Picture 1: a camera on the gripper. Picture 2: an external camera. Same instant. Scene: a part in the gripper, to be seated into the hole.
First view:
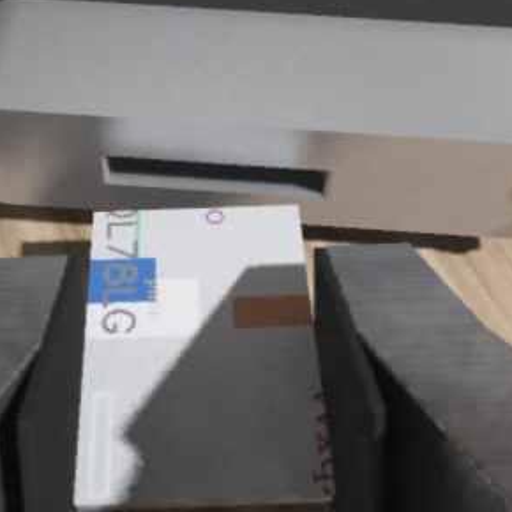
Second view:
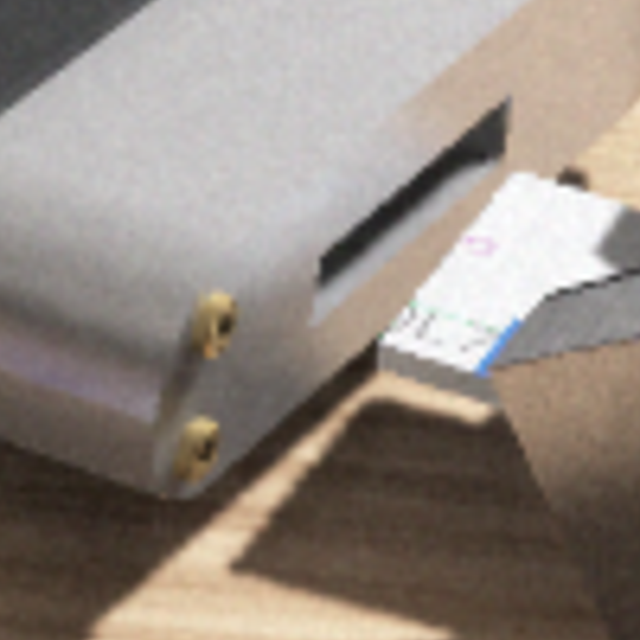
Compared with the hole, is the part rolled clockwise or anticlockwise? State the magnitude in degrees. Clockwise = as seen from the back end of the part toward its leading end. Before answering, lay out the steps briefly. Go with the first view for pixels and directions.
Across its leading end, its midline runs from (94, 216) to (297, 208)
Matched to the hole, that would run from (94, 213) to (296, 211)
So it's rolled about 2° anticlockwise
=> Anticlockwise, 2°
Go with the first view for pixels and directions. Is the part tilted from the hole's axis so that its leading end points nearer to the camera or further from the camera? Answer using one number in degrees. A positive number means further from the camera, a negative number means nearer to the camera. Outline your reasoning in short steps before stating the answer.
If it were straight, the part would be seen about 55° from end-on
It's seen about 57° from end-on
Its back end leans 57 - 55 = 2° further from the camera, so its leading end points nearer to the camera
=> -2
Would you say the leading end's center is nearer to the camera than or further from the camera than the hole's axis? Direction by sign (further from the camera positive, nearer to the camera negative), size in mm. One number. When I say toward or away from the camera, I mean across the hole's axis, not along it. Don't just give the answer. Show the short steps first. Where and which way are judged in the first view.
The first view: leading end at (196, 212), hole at (216, 177)
The second view: leading end at (445, 267), hole at (414, 207)
Let g be the gap along the axis, d the offset away from the first view's camera, and s the offset to the right in the first view
s ≈ -2.1 mm
In the first view it looks 4.3 mm out along the axis: 0.79 g + 0.61 d + 0.01 s = 4.3
In the second view it looks 3.0 mm across the axis (down is positive): 0.87 d - 0.5 s = 3.0
Solving: g = 3.7 mm, d = 2.2 mm
=> 2.2
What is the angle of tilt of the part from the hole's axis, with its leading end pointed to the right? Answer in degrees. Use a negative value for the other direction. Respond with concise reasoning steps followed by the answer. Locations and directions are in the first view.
Leading end at (196, 212)
30 mm back along its center line: (204, 480)
If it were straight, that would be at (172, 477)
The difference has a component of 32.1 px to the right
At about 10.67 px/mm, that's 32.1 / 10.67 = 3.0 mm
Its back end leans asin(3.0 / 30) = 6° that way, so its leading end points to the left
=> -6
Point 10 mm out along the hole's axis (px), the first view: (211, 248)
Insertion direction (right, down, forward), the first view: [0.07, -0.72, 0.69]
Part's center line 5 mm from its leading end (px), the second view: (516, 289)
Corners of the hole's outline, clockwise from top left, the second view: (324, 258), (509, 101), (500, 158), (315, 318)
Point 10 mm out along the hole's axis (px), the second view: (550, 254)
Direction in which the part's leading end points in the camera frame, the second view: [-0.95, -0.28, 0.11]
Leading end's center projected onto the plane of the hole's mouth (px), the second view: (395, 249)
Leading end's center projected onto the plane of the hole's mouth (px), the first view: (198, 187)
